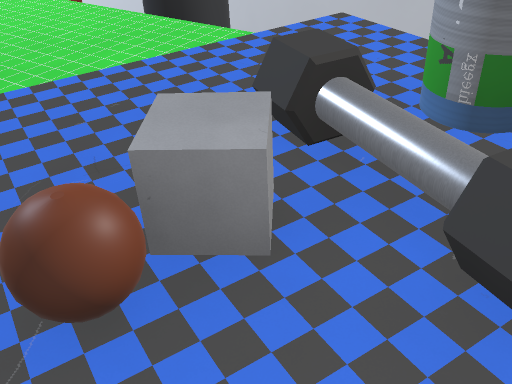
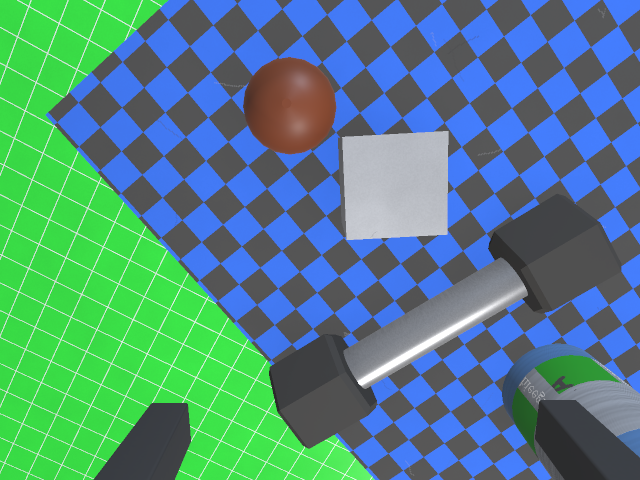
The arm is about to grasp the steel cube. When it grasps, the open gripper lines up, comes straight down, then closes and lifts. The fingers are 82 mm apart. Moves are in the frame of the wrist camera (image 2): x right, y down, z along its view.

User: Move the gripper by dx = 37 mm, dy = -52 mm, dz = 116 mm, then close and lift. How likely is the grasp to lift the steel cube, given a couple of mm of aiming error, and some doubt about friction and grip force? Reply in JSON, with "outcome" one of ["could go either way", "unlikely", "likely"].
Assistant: {"outcome": "could go either way"}

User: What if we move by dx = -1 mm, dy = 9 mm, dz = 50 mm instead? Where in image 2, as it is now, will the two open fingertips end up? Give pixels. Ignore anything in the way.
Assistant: [229, 388] and [463, 386]

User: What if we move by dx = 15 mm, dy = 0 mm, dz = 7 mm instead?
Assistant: [257, 412] and [584, 409]
